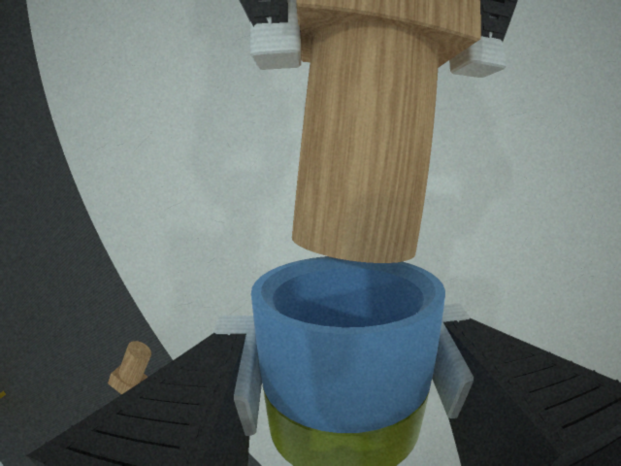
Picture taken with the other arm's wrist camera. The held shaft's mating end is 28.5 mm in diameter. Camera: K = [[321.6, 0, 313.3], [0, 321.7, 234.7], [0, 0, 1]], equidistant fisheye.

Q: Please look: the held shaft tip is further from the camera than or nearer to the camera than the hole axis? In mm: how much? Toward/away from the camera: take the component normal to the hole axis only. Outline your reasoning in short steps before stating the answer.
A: Tip at (354, 243), hole at (348, 284)
Gap along the axis ≈ 4.3 mm
Pushed straight in, it lands at (353, 261)
Its miss has a component of 22.4 px further from the camera
Scale that way ≈ 1.63 px/mm
Offset = 22.4 / 1.63 = 13.7 mm
=> 13.7 mm further
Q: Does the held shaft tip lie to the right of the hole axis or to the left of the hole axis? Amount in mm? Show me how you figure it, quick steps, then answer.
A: Tip at (354, 243), hole at (348, 284)
Gap along the axis ≈ 4.3 mm
Pushed straight in, it lands at (353, 261)
Its miss has a component of 5.3 px to the right
Scale that way ≈ 4.71 px/mm
Offset = 5.3 / 4.71 = 1.1 mm
=> 1.1 mm right
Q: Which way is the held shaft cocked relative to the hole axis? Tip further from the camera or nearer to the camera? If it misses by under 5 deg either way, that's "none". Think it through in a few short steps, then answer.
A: If it were straight, the held shaft would be seen about 75° from end-on
It's seen about 77° from end-on
Its rear end leans 77 - 75 = 2° further from the camera, so its tip points nearer to the camera
=> none
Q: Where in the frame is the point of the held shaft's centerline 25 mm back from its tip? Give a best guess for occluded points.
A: (367, 133)
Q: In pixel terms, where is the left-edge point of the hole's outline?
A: (273, 282)
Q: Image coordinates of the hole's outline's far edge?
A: (349, 260)
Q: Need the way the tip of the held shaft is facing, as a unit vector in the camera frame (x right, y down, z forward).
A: [-0.10, 0.97, 0.22]
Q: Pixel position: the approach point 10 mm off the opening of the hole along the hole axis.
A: (348, 233)
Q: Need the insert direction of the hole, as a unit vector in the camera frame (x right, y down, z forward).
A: [0.03, 0.97, 0.24]
